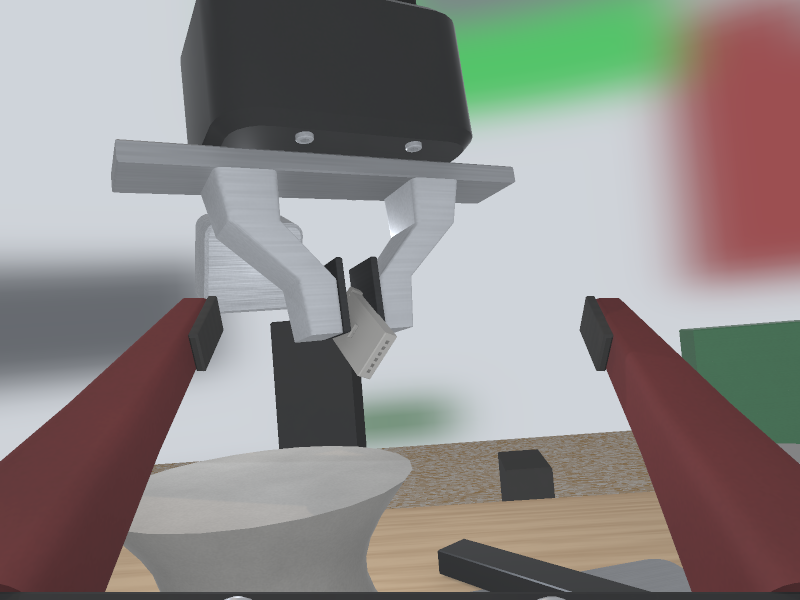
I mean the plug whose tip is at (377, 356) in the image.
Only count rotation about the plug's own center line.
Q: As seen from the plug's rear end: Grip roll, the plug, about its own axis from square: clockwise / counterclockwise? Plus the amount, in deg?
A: 23° counterclockwise
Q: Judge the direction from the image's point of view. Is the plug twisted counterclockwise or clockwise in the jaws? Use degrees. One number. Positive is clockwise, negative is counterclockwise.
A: 23
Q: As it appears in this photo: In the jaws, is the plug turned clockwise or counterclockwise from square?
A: clockwise
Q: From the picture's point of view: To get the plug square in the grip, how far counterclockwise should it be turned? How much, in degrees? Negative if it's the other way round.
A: 23
